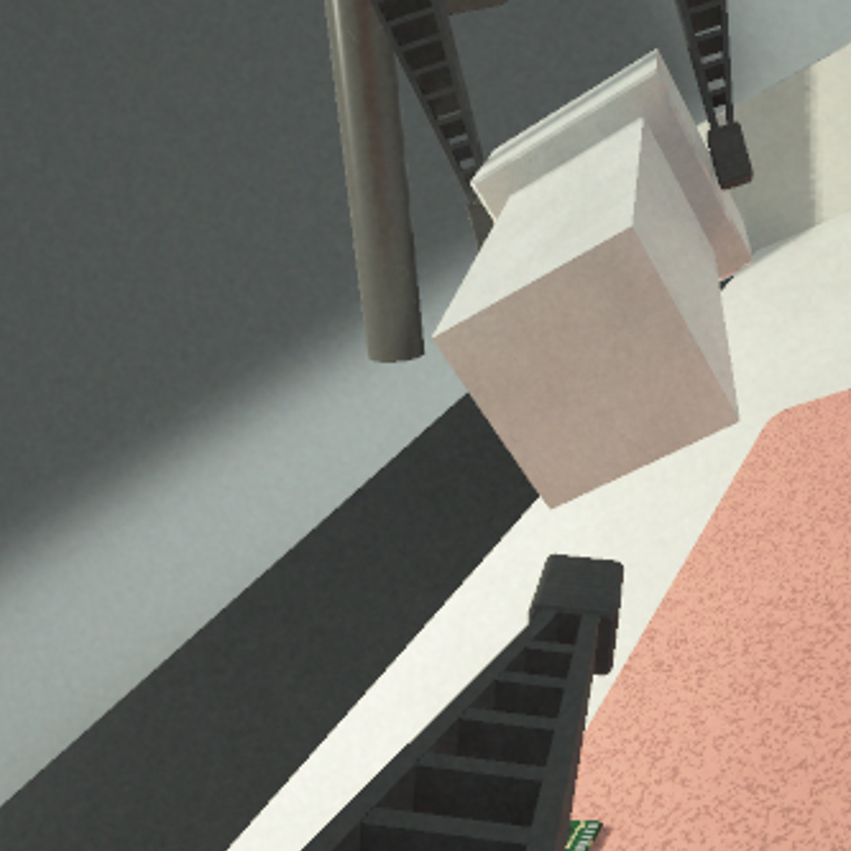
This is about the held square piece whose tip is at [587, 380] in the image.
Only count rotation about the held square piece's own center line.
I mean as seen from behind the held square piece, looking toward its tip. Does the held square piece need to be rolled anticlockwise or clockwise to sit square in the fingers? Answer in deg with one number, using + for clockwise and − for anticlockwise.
-14.0

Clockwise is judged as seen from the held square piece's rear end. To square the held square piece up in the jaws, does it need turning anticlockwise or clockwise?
anticlockwise

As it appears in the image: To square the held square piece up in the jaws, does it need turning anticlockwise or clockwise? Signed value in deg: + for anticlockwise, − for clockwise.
-14.0

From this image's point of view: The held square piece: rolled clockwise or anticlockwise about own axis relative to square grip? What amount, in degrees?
anticlockwise, 14.0°
